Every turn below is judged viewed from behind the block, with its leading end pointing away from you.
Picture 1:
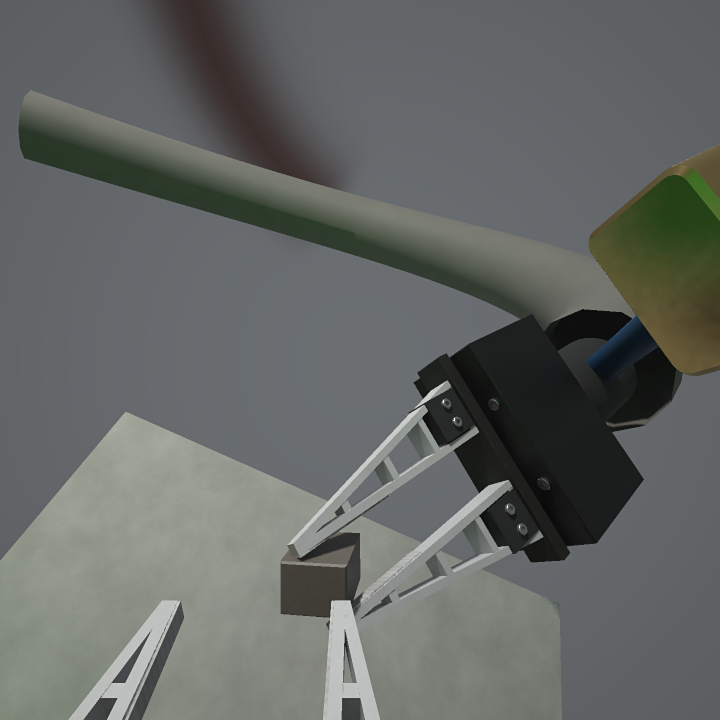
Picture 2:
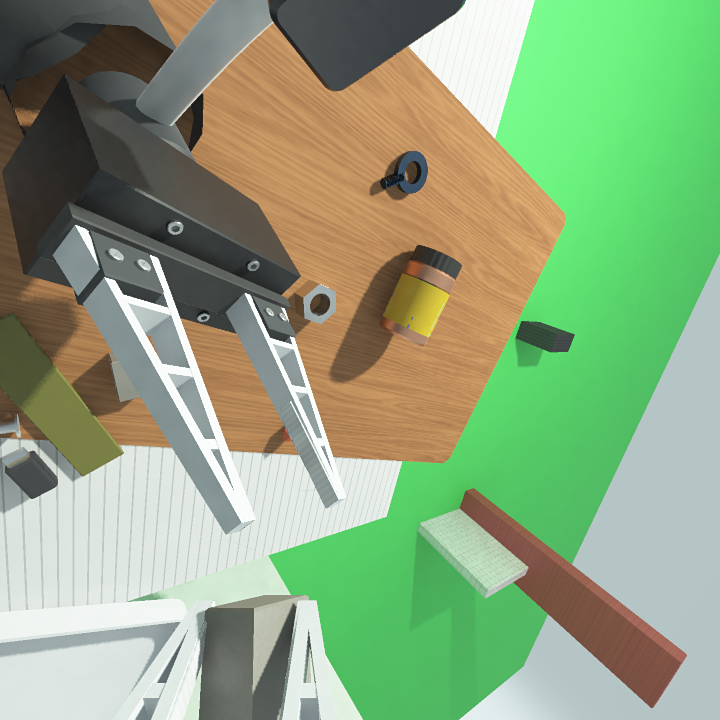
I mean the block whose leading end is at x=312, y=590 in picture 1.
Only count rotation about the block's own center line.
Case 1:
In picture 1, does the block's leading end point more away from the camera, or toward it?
toward
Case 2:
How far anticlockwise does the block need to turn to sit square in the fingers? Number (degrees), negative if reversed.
-30
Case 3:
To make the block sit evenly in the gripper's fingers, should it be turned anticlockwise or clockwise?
clockwise
